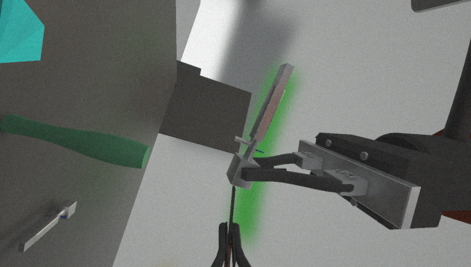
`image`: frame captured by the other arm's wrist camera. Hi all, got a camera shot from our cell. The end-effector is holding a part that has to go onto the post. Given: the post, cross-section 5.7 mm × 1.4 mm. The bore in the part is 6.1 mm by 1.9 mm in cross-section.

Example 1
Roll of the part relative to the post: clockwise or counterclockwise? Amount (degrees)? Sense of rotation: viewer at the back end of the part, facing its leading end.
Counterclockwise, 6°

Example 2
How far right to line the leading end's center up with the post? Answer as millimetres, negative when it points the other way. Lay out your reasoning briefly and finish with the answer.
Leading end at (237, 181), post at (233, 187)
Gap along the axis ≈ 3.7 mm
Pushed straight on, it lands at (236, 187)
Its miss has a component of 2.8 px right
Scale that way ≈ 1.6 px/mm
Offset = 2.8 / 1.6 = 1.7 mm
Final answer: -1.7

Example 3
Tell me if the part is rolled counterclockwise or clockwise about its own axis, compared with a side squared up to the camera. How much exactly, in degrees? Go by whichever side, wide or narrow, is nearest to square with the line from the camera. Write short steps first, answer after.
Across its leading end, its midline runs from (227, 178) to (246, 184)
Square to the camera, that would run from (227, 177) to (246, 186)
So it's rolled about 20° counterclockwise
Final answer: Counterclockwise, 20°

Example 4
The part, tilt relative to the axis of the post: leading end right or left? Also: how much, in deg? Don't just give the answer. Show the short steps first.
Leading end at (237, 181)
50 mm back along its center line: (269, 107)
If it were straight, that would be at (244, 100)
The difference has a component of 25.3 px right
At about 1.67 px/mm, that's 25.3 / 1.67 = 15.1 mm
Its back end leans asin(15.1 / 50) = 18° that way, so its leading end points left
Final answer: Left, 18°

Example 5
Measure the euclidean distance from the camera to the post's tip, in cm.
13.5 cm

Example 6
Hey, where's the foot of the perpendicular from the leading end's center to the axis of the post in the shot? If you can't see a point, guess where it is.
(234, 181)
